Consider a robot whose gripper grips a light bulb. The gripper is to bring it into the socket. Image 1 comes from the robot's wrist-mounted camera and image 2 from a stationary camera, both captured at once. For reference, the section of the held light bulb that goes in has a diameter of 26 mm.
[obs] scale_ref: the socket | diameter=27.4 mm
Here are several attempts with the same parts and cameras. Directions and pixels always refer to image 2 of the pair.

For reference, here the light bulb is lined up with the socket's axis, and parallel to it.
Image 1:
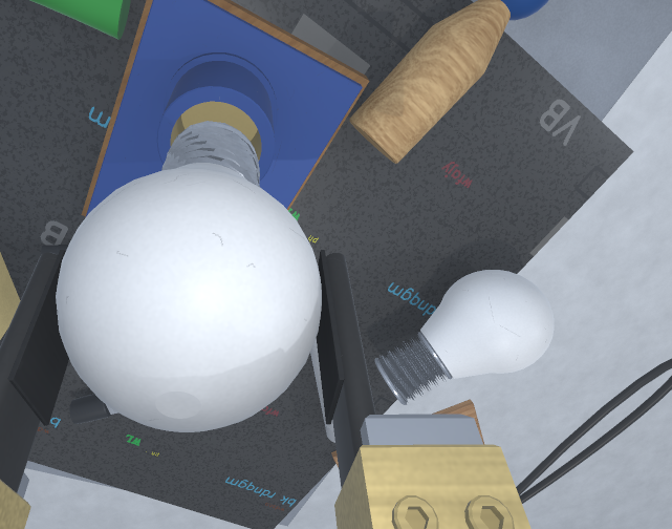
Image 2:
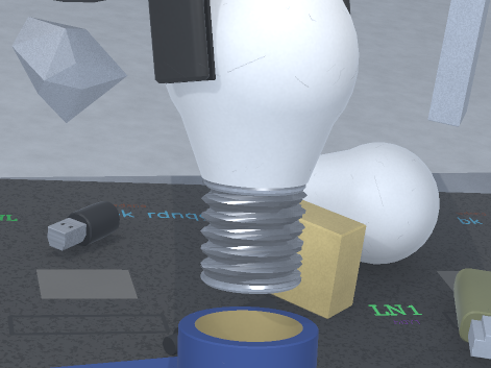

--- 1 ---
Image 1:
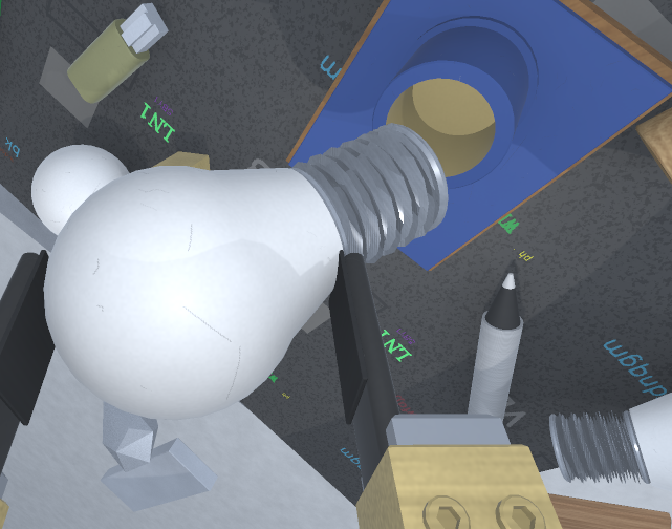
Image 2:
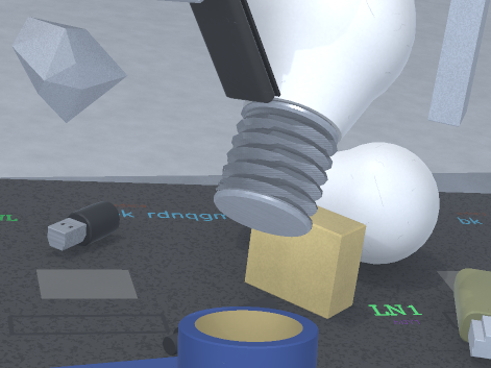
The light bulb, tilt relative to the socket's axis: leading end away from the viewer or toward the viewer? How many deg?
29 degrees toward
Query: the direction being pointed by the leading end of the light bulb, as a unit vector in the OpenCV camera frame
[-0.28, 0.93, -0.25]
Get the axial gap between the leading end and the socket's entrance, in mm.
28.4

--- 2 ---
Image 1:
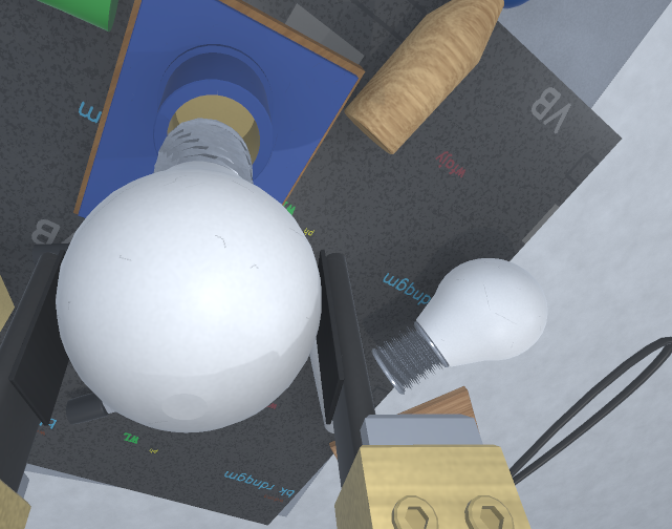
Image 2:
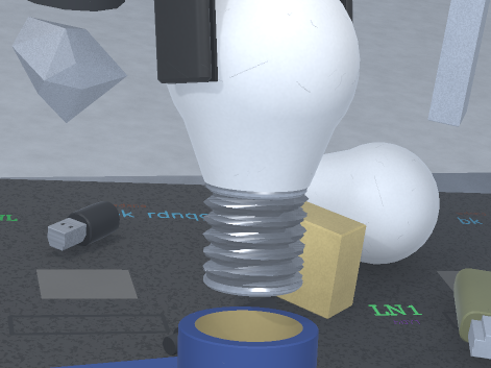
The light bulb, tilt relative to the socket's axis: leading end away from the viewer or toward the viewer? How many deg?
0 degrees
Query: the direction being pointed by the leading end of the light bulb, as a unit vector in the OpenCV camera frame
[-0.06, 0.96, 0.27]
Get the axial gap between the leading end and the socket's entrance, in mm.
10.2

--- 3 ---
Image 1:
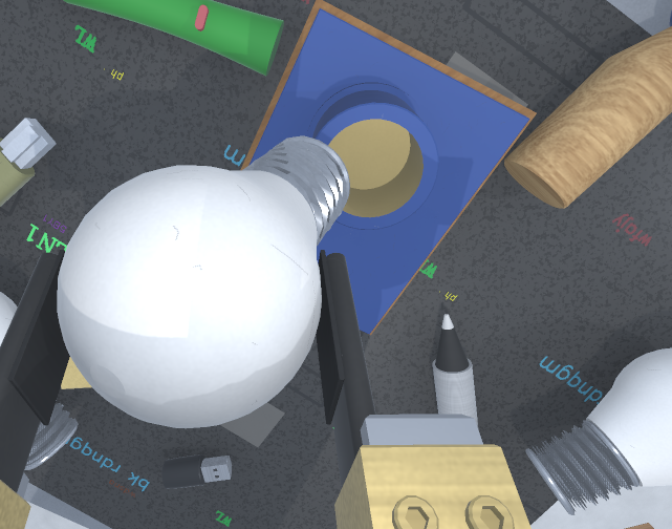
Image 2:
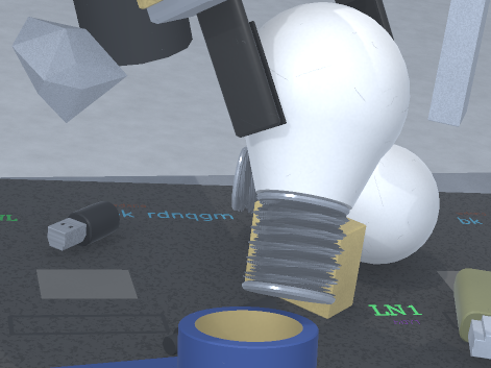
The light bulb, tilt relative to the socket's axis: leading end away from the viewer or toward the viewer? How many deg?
18 degrees toward
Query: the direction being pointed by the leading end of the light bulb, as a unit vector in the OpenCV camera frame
[-0.16, 0.99, -0.05]
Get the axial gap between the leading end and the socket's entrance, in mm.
4.1

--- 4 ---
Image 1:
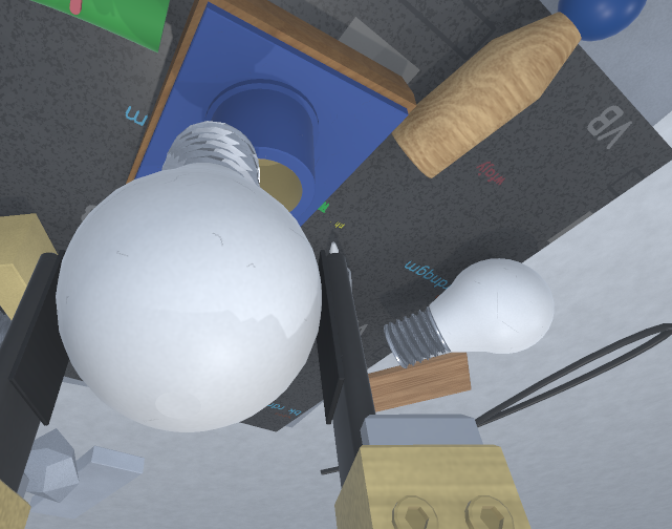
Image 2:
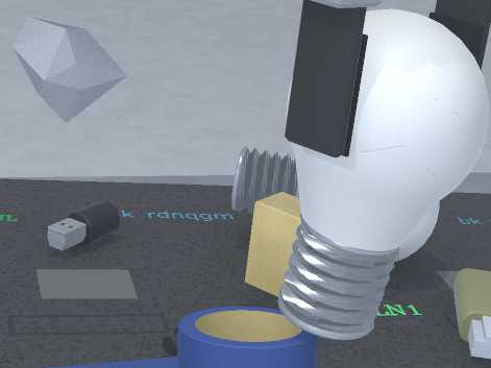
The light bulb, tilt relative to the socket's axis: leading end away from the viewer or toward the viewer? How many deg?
13 degrees away
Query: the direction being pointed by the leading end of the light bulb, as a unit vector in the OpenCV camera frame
[-0.27, 0.84, 0.46]
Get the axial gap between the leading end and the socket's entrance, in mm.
3.7
